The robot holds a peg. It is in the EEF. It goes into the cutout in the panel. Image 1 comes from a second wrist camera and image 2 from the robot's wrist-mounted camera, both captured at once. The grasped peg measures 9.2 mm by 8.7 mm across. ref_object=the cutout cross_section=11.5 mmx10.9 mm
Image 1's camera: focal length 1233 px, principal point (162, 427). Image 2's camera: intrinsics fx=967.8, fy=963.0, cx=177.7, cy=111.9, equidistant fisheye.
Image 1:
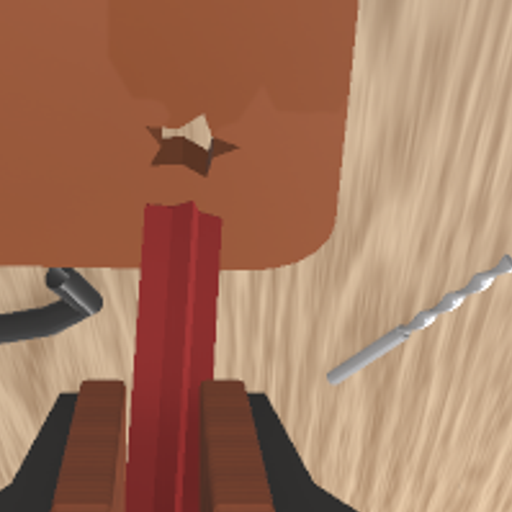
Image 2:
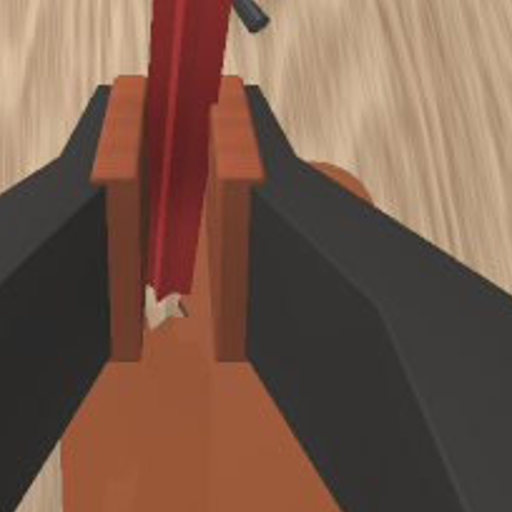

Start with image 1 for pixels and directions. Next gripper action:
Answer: Tilt the peg's tail end 13° to the near side, pivoting on its tip. Roll it 4° counterclockwise, as seen from its tail end. Then slide it straight in.

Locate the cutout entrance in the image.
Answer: (189, 146)

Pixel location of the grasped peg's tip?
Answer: (180, 215)

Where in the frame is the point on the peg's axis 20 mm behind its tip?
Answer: (169, 384)

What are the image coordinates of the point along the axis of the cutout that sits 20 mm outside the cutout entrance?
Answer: (179, 291)

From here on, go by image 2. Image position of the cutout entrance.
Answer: (160, 298)

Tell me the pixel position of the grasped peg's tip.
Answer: (166, 280)

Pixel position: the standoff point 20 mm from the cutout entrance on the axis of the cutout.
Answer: (166, 260)

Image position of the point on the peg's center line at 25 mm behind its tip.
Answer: (175, 190)

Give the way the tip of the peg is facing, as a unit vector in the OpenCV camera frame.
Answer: [-0.06, 0.66, 0.75]

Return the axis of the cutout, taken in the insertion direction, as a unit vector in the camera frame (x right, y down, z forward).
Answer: [-0.06, 0.47, 0.88]

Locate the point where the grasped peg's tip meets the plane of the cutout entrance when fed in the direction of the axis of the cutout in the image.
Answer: (163, 297)

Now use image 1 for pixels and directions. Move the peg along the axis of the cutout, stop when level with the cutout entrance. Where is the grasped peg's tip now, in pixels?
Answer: (184, 148)
